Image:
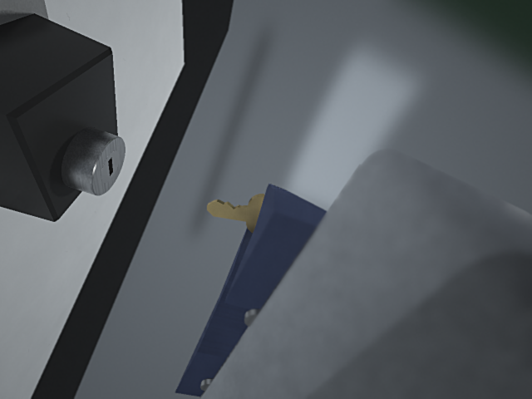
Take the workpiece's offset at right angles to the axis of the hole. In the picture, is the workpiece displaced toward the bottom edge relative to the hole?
Yes
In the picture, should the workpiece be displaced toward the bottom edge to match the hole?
No
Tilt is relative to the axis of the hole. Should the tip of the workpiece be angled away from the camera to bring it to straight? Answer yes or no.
no
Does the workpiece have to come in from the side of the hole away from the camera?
Yes
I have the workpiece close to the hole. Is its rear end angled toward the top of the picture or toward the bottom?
Top
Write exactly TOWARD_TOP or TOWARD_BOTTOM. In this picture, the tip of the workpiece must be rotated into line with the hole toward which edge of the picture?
TOWARD_TOP
